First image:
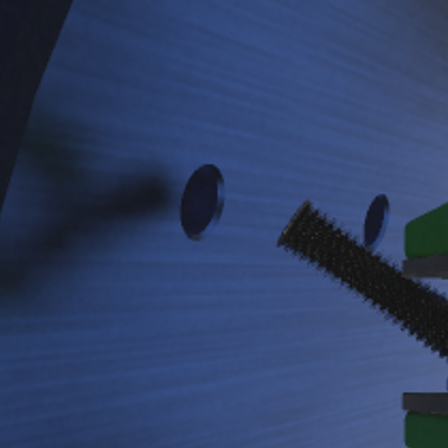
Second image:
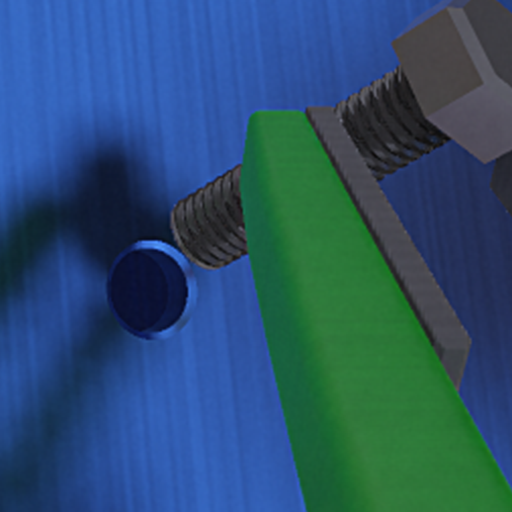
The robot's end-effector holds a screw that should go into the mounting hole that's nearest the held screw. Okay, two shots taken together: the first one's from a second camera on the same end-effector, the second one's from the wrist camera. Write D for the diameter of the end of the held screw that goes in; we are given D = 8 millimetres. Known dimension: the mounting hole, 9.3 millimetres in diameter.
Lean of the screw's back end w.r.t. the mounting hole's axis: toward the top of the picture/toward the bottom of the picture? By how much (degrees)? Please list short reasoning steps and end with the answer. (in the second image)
Leading end at (197, 236)
30 mm back along its center line: (447, 89)
If it were straight, that would be at (375, 212)
The difference has a component of 123.0 px toward the top of the picture
At about 12.3 px/mm, that's 123.0 / 12.3 = 10.0 mm
Its back end leans asin(10.0 / 30) = 19° that way, so its leading end points toward the bottom of the picture
Answer: 19° up

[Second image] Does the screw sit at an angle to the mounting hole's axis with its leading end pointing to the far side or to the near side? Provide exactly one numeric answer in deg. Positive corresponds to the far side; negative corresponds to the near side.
-25

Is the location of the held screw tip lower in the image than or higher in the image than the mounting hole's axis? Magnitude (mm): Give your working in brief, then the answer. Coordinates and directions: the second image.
Leading end at (197, 236), mounting hole at (152, 290)
Gap along the axis ≈ 11.3 mm
Pushed straight in, it lands at (149, 242)
Its miss has a component of 47.6 px toward the top of the picture
Scale that way ≈ 9.25 px/mm
Offset = 47.6 / 9.25 = 5.1 mm
Answer: 5.1 mm higher
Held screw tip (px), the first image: (291, 222)
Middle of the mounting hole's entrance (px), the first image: (203, 202)
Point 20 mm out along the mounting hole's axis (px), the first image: (330, 231)
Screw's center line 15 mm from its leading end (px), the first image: (382, 284)
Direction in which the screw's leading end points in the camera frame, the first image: [-0.82, -0.57, 0.05]
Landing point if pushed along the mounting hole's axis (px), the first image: (222, 206)

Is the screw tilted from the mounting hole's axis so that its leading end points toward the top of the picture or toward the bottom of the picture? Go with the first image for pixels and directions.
Up

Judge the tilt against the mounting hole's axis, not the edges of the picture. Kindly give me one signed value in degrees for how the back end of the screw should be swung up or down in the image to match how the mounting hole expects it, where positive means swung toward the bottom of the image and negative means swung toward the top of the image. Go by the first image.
-21°
